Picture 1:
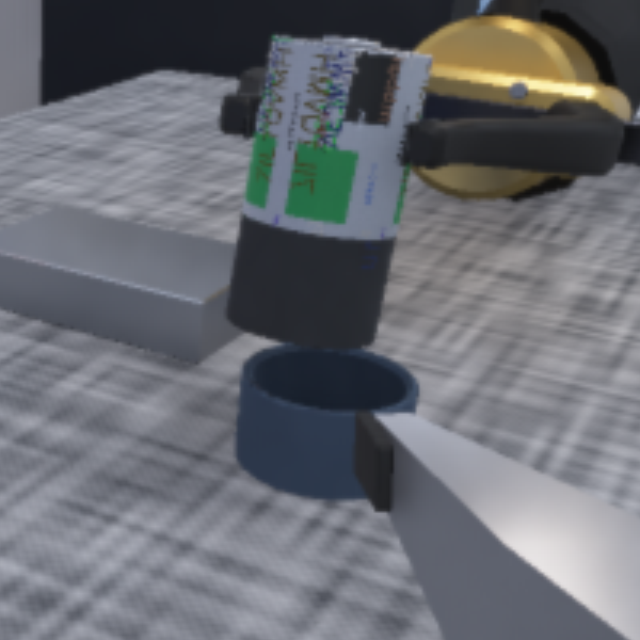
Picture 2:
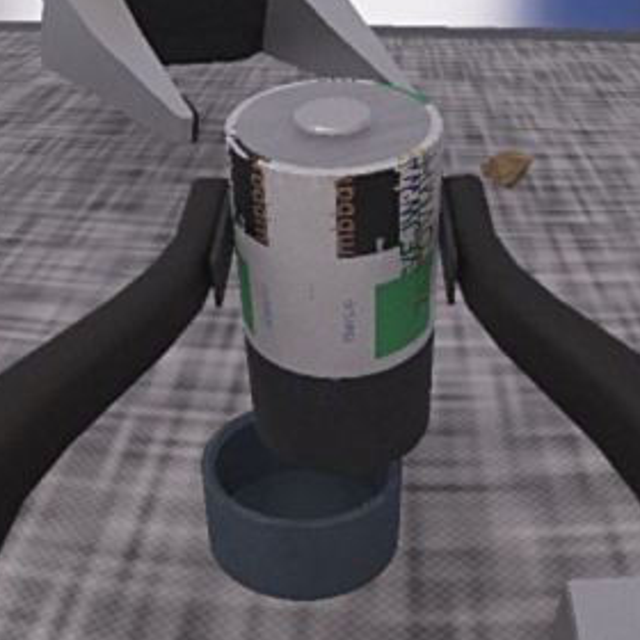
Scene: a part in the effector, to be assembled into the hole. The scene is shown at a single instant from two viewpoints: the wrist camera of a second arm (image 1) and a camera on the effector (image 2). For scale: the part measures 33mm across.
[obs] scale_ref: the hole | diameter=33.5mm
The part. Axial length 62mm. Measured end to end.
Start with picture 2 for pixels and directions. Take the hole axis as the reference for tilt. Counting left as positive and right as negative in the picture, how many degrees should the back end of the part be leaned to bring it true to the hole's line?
-2°
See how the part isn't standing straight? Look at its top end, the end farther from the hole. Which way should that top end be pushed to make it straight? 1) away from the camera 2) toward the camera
1
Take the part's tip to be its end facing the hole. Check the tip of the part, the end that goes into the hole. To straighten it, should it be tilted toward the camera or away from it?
Toward the camera
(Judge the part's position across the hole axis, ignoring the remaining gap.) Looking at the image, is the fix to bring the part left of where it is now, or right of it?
The fix is to bring it left.
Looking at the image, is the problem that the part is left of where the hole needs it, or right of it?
It's right of it.
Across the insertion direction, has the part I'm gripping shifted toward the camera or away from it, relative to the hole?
It has shifted away from the camera.
